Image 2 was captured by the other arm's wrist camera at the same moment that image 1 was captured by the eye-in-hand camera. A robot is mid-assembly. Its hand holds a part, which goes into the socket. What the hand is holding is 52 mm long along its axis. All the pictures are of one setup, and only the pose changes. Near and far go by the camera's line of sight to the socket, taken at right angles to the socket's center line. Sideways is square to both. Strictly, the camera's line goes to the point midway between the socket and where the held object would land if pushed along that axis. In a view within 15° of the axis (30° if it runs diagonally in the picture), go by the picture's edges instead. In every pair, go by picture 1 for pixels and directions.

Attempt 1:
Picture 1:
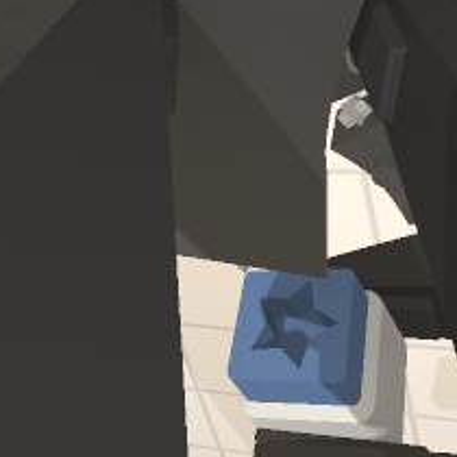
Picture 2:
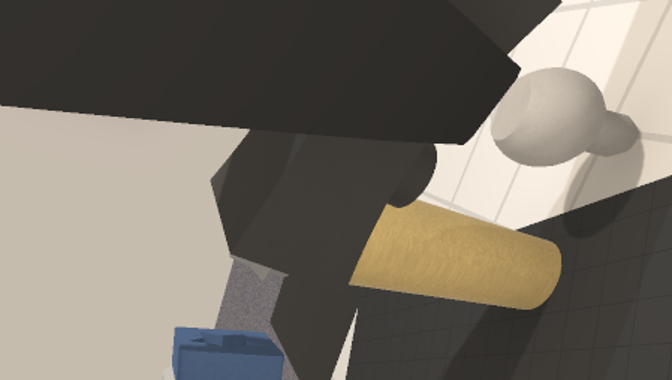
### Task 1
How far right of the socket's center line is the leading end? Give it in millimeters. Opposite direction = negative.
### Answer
0
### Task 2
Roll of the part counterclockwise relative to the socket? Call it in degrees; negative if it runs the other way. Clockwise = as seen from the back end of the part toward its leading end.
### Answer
+8
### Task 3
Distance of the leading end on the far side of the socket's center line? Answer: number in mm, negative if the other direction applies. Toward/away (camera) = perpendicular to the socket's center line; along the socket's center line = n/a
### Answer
+6
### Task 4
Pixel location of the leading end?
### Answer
(236, 244)
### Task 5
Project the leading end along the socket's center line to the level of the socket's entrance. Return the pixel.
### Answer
(270, 294)
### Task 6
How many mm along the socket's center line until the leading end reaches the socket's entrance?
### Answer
14 mm

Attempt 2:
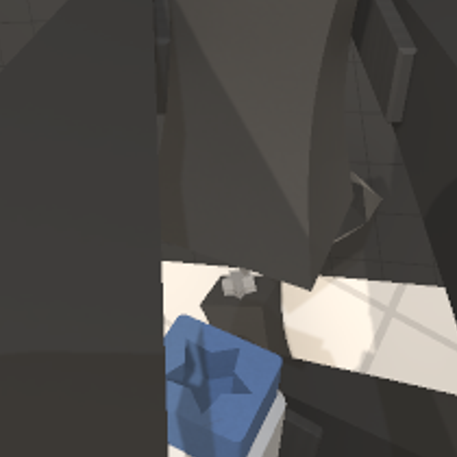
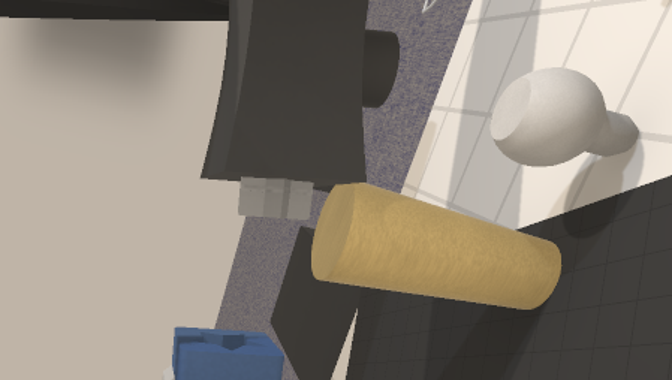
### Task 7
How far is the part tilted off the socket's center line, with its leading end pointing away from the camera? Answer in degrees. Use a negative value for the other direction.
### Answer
-1
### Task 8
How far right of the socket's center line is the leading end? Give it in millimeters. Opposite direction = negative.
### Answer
+4
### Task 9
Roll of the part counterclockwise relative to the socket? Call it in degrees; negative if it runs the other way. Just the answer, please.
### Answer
+2
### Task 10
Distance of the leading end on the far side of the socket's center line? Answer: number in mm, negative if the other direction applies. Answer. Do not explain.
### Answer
+4
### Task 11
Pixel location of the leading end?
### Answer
(246, 247)
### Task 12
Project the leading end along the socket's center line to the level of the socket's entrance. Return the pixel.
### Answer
(233, 356)
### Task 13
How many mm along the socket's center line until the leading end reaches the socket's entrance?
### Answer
22 mm
